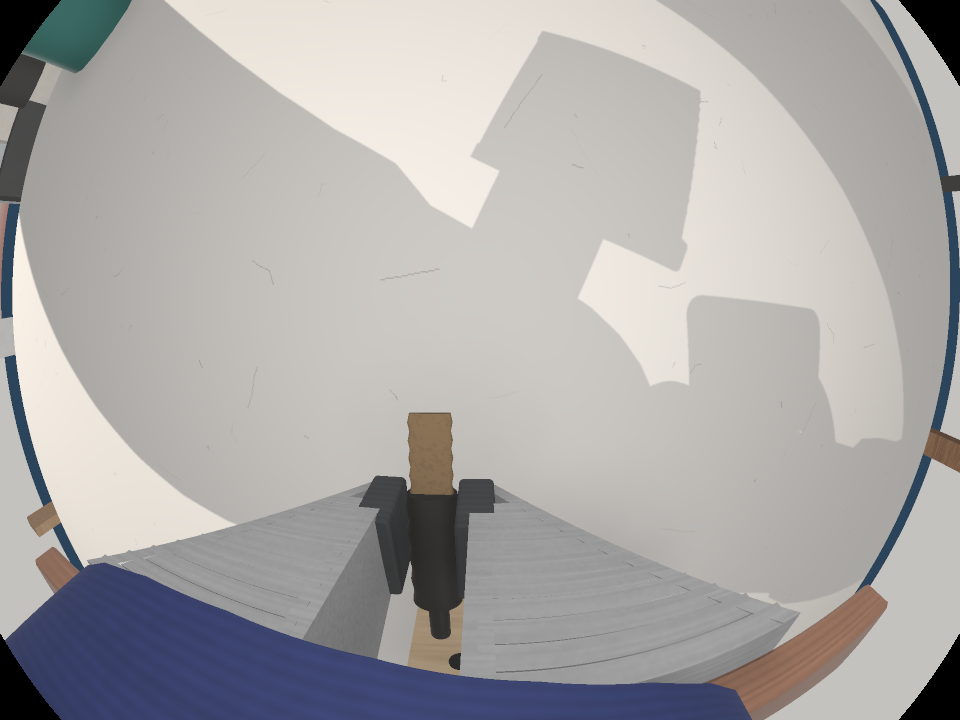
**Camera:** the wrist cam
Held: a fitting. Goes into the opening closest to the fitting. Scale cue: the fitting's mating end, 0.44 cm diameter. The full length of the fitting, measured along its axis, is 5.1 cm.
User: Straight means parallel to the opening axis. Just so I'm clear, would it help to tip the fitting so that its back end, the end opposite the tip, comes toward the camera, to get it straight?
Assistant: Yes
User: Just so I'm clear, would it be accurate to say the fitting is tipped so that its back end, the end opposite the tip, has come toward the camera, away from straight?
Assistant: No
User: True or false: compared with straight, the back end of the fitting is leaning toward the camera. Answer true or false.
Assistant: false
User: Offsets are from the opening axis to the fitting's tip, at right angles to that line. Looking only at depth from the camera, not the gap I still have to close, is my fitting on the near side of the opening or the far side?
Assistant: It's on the far side.
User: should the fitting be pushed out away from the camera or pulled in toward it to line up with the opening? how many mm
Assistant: pulled in toward the camera, 3.6 mm
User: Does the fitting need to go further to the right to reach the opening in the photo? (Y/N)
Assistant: Y
